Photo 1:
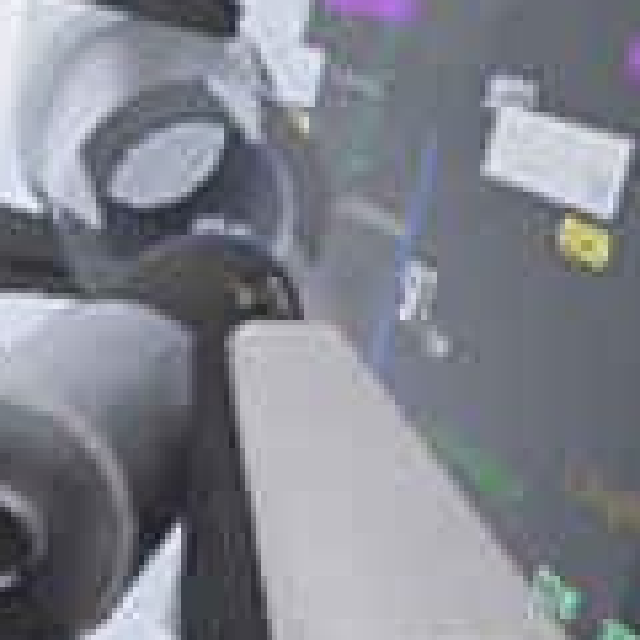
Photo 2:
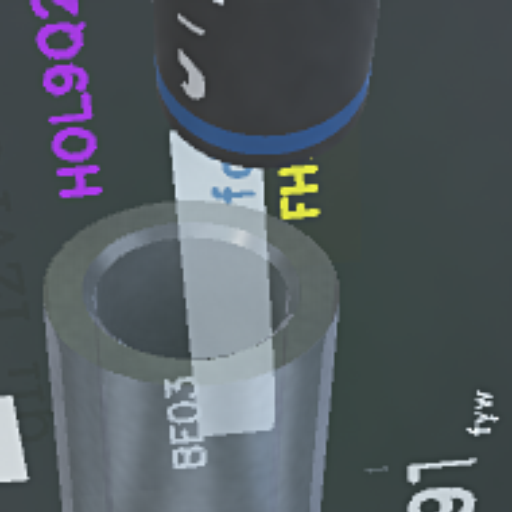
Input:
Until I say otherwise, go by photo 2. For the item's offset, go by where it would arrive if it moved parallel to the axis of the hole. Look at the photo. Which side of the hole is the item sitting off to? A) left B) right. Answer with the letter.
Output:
B

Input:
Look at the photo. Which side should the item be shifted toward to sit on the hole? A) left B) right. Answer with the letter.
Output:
A

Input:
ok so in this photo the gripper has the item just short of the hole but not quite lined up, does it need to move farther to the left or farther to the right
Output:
farther to the left

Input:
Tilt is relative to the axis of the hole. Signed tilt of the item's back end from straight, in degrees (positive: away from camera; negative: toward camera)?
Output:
-18°

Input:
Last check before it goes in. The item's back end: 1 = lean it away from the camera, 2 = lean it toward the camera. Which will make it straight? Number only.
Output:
1

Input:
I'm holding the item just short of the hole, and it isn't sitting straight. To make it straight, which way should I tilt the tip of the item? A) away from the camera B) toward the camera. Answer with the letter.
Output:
B
